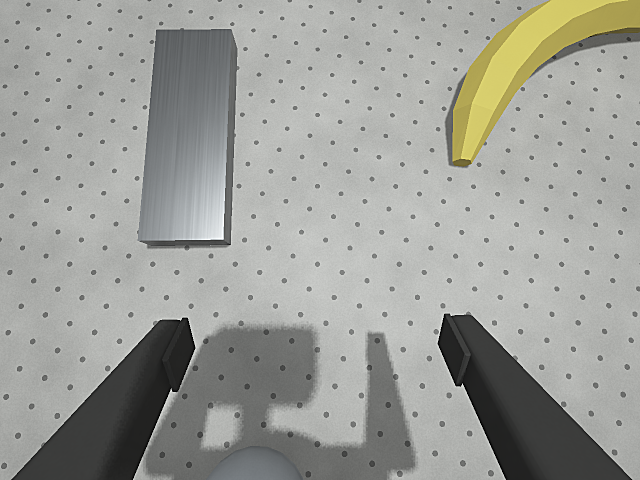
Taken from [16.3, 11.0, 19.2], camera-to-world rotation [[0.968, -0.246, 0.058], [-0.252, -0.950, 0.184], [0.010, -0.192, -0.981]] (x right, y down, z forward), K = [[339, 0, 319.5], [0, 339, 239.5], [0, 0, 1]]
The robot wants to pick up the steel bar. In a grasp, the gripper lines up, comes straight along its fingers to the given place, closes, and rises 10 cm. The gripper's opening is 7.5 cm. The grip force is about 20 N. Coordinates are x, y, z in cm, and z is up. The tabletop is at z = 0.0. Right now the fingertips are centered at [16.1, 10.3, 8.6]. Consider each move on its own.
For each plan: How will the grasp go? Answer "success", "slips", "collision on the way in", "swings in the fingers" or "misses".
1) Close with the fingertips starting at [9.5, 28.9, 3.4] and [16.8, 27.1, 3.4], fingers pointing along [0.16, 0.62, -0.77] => misses
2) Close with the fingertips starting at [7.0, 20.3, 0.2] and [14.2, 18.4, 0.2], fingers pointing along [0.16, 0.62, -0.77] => collision on the way in
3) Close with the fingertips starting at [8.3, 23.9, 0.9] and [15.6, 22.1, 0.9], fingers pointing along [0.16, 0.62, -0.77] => success
